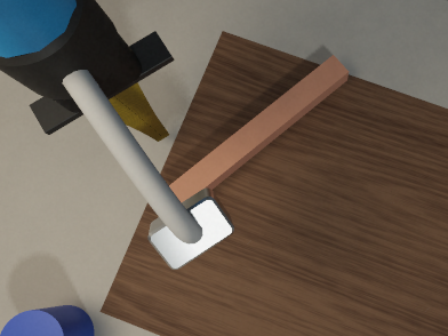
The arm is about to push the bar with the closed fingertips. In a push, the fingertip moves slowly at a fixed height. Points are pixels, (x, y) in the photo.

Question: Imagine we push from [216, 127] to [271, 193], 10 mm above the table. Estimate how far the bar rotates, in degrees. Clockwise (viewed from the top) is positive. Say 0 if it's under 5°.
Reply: -36
